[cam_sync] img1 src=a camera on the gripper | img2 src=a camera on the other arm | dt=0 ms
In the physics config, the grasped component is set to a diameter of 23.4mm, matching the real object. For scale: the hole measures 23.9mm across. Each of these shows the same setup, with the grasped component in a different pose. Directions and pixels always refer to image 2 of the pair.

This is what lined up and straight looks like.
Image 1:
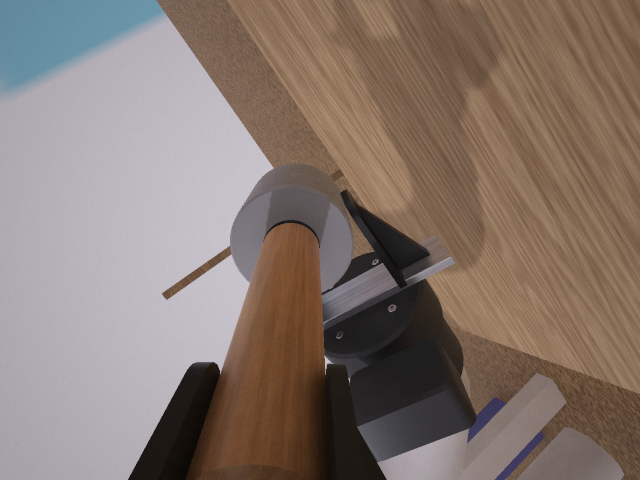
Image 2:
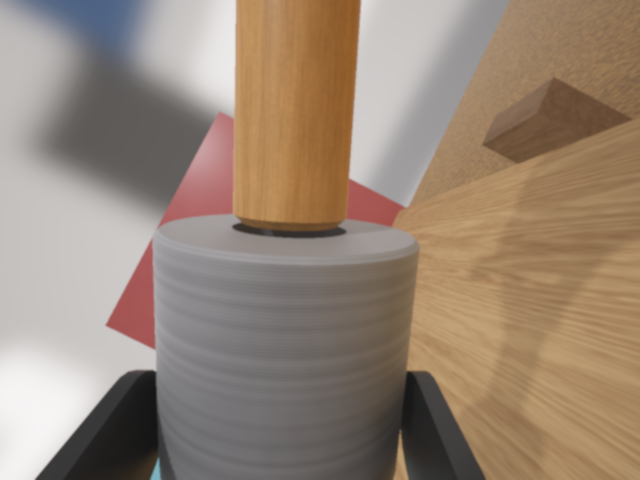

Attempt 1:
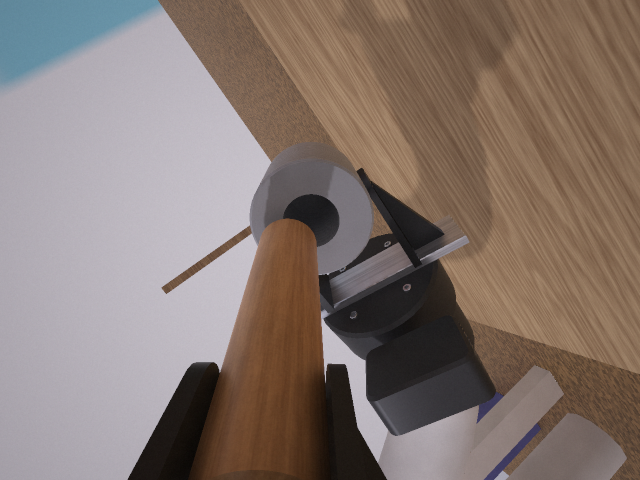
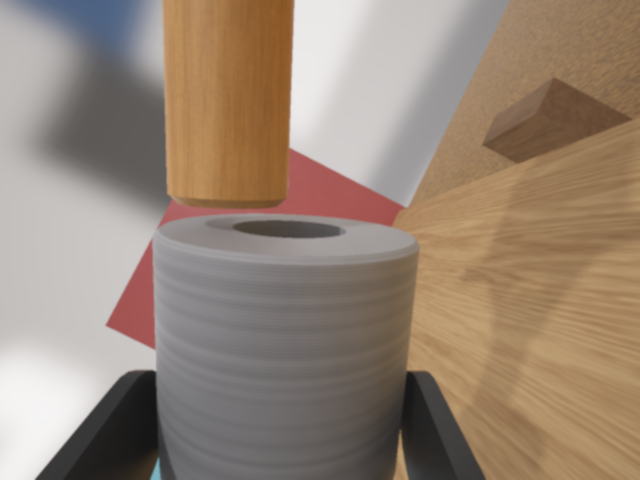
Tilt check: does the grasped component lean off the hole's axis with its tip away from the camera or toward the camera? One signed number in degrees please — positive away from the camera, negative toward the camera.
1
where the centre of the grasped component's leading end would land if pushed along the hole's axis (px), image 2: (229,225)
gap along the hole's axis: 5 mm

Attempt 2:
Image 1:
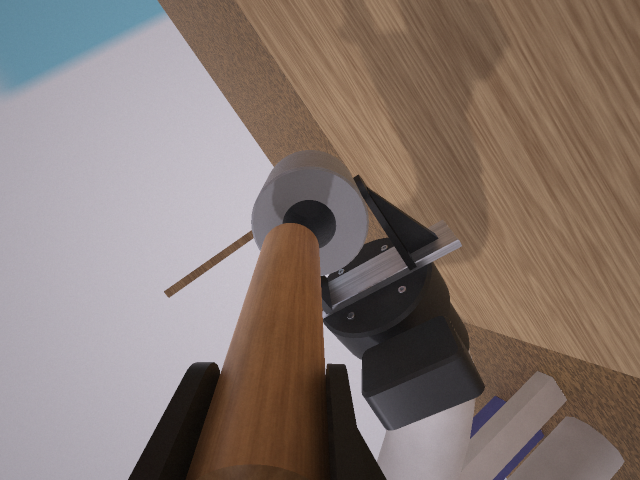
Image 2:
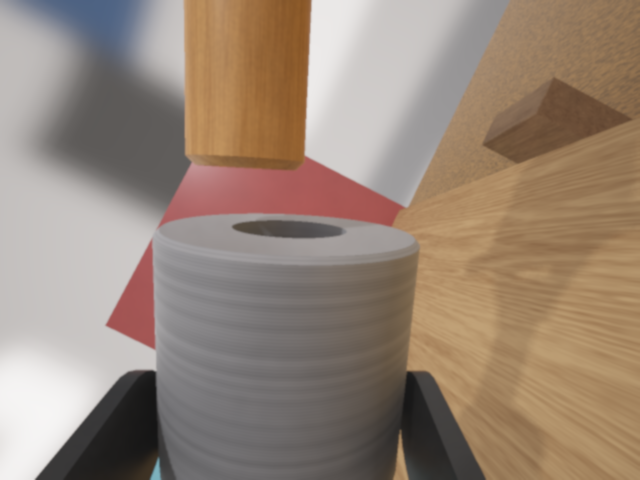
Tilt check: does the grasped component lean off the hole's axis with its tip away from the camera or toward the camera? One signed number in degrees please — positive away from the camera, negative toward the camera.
0
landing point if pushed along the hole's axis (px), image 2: (245,225)
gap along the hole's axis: 12 mm
